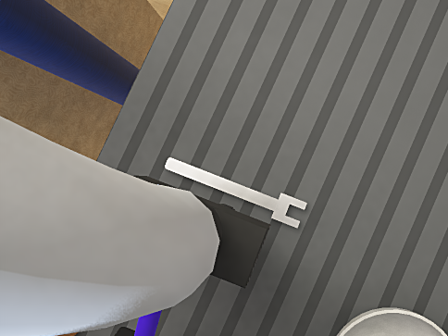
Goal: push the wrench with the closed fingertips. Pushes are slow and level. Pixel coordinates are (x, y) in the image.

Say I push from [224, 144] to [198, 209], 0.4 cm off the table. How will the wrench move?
It slides, and turns counterclockwise by about 35° (seen from above).
